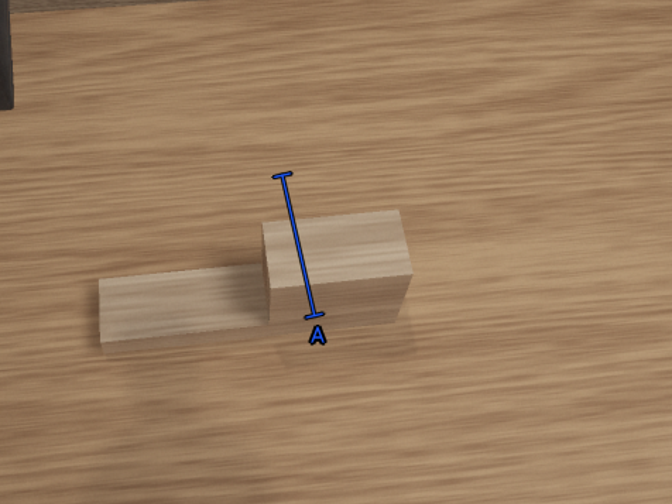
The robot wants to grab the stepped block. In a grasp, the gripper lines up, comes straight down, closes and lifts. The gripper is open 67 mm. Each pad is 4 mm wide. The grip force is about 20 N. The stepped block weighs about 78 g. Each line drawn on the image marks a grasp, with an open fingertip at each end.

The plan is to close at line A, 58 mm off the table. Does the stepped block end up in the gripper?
No
